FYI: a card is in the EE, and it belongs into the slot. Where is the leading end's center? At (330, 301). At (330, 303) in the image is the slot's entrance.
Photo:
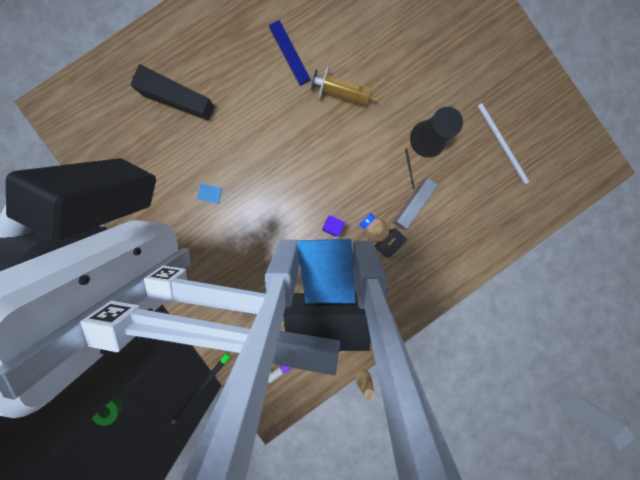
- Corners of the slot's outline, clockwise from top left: (306, 302), (354, 301), (354, 304), (305, 305)
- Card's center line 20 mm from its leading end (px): (326, 264)
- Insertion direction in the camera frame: [0.04, 0.92, 0.38]
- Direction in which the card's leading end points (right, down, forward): [0.10, 0.92, 0.37]
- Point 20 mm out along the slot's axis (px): (328, 268)
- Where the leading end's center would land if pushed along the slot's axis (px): (330, 310)
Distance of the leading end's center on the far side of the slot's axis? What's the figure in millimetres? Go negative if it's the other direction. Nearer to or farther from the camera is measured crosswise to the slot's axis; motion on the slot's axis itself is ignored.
-5.2
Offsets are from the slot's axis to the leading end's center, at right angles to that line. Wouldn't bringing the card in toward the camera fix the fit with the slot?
No
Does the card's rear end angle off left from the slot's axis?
Yes
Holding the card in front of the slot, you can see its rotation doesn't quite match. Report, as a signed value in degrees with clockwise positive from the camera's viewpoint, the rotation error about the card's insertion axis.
+8.1 degrees
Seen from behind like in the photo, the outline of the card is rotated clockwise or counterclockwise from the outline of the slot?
clockwise
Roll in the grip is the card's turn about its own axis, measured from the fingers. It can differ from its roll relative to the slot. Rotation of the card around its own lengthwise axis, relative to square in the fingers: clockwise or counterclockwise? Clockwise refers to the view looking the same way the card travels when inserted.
Clockwise
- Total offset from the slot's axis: 5.2 mm
